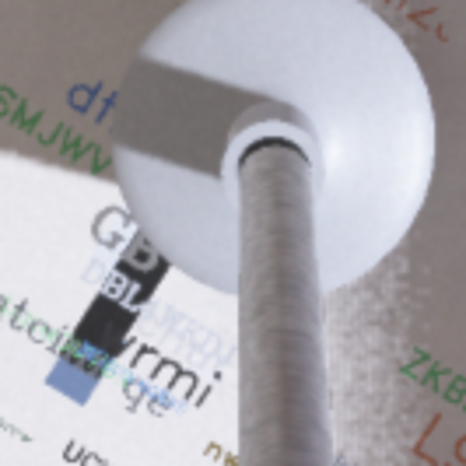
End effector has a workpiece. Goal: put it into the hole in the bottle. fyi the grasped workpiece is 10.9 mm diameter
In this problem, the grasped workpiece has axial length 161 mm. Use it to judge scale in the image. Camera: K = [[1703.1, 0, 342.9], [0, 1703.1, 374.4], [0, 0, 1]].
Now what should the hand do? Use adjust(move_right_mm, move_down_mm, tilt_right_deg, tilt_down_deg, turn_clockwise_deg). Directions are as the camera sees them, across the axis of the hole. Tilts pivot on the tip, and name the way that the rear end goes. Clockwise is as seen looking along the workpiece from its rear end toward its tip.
adjust(-0.3, 1.6, -1, -17, 0)
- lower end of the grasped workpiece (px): (275, 179)
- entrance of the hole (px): (273, 173)
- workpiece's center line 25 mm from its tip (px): (278, 256)
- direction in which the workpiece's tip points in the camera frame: [-0.05, -0.53, 0.85]
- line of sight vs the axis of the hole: 8°
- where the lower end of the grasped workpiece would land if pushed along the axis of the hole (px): (275, 163)
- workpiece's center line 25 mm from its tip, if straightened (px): (275, 206)
